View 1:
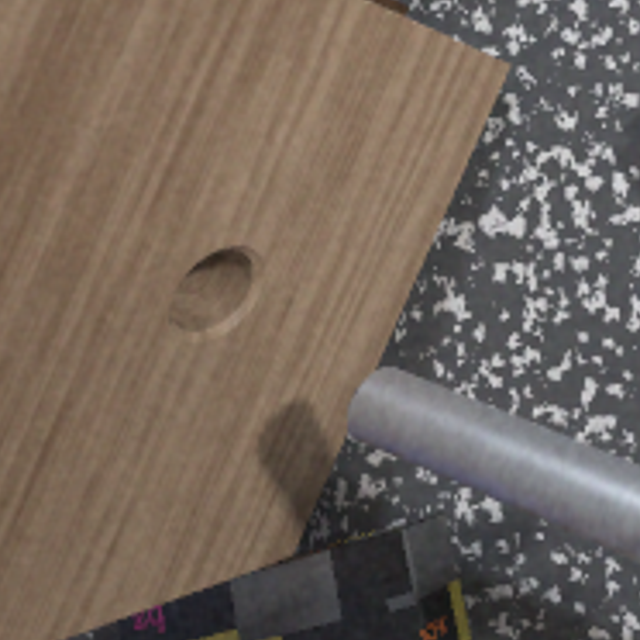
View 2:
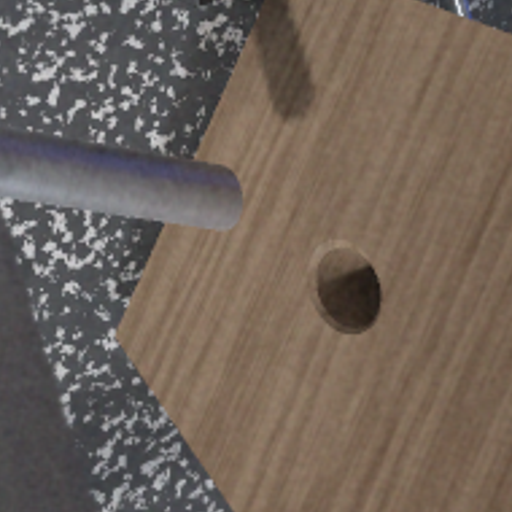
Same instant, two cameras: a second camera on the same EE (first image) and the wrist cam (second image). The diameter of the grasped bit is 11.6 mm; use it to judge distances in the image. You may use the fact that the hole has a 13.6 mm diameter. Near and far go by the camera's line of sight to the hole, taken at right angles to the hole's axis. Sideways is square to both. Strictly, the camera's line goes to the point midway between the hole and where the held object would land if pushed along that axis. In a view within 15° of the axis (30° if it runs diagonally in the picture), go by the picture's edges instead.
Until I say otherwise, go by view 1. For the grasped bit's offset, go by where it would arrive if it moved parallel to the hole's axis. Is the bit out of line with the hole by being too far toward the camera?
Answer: No
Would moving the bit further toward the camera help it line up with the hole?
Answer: Yes
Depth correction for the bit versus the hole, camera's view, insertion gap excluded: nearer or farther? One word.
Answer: nearer
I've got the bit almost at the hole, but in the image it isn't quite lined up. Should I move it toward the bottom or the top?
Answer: top
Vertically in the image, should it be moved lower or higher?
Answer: Higher
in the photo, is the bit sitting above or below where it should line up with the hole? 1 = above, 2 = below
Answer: 2
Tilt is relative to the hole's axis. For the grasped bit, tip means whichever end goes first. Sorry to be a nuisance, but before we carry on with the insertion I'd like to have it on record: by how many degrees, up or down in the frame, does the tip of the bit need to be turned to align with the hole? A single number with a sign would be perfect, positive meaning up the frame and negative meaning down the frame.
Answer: +7°
